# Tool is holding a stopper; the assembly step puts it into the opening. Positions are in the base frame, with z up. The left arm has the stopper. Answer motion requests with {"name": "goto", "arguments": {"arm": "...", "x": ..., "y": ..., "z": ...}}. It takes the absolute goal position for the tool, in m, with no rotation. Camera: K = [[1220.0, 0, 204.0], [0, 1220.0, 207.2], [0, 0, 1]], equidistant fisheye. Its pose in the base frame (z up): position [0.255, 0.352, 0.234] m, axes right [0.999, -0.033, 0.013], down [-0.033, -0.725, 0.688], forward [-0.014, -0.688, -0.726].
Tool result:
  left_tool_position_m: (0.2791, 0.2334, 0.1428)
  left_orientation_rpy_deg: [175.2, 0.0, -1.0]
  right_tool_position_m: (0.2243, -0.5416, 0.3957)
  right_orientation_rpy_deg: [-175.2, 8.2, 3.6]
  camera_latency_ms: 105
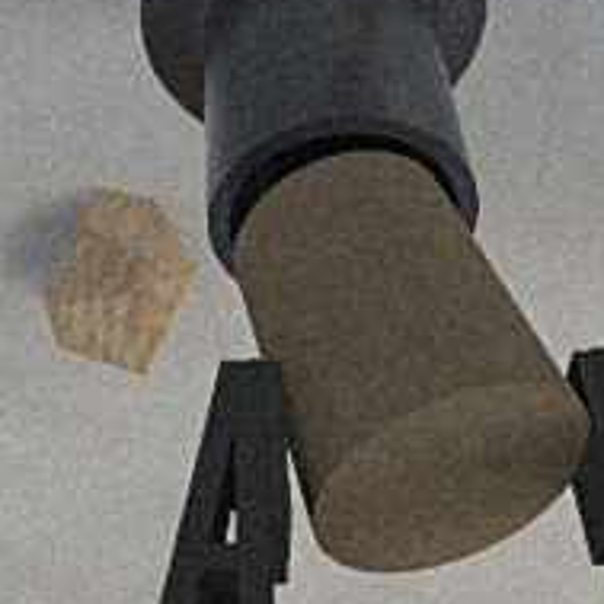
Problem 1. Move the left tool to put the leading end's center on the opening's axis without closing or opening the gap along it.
{"name": "goto", "arguments": {"arm": "left", "x": 0.2800, "y": 0.2320, "z": 0.1428}}
